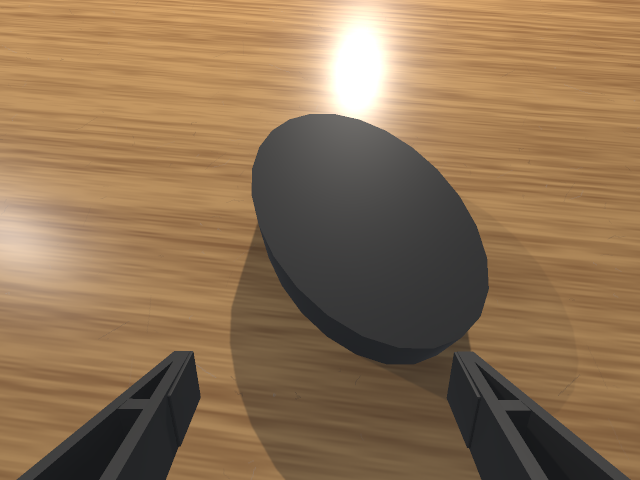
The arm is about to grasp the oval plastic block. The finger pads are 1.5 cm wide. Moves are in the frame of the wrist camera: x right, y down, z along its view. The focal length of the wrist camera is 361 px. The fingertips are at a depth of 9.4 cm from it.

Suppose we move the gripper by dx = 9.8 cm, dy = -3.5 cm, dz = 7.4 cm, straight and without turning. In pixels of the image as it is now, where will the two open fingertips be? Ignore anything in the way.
(461, 240) and (604, 240)

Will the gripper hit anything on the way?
Yes.
